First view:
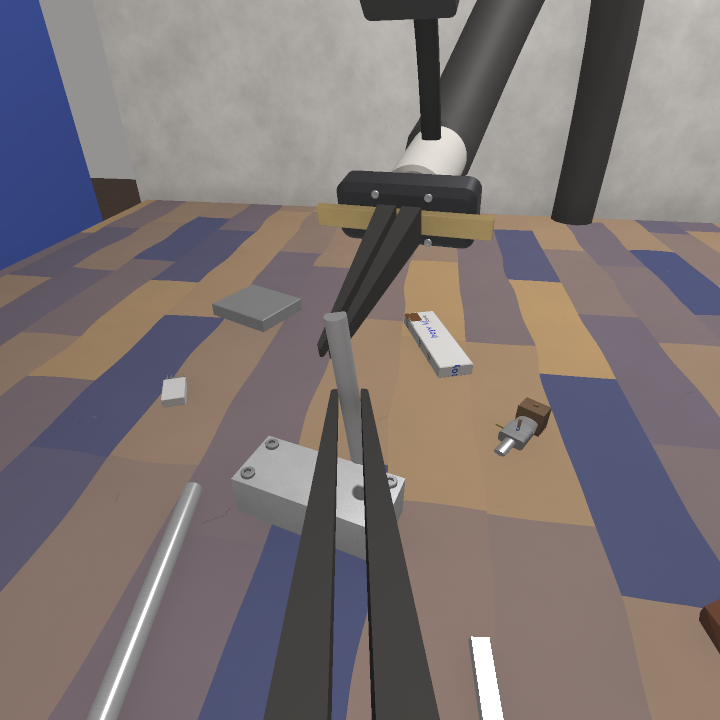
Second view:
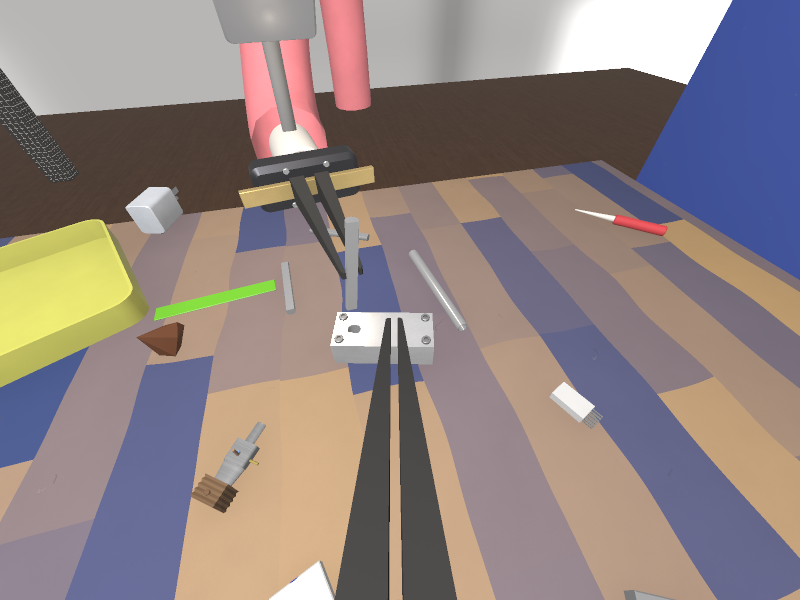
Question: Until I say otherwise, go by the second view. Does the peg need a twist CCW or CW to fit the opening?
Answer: It needs a 24° twist CW.
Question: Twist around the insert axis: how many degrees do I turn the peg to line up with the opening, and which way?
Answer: 24°, clockwise
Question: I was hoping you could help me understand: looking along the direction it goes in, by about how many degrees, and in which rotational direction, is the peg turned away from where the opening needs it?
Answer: 24° counterclockwise
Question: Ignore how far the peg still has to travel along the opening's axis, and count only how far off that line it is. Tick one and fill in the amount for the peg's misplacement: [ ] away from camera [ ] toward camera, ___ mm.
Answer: Away from camera, 1 mm
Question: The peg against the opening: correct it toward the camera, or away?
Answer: toward the camera
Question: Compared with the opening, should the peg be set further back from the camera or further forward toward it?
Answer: Further forward
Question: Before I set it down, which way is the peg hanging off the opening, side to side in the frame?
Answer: Right
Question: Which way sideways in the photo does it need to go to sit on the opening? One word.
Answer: left
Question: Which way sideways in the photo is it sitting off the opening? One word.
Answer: right
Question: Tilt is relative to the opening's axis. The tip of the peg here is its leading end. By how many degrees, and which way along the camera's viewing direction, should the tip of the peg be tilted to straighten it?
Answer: 2° away from the camera
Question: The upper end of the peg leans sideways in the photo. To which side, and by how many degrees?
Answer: Right, 8°
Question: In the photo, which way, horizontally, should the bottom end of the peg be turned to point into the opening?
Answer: Right
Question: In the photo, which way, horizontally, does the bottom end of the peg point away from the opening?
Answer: Left
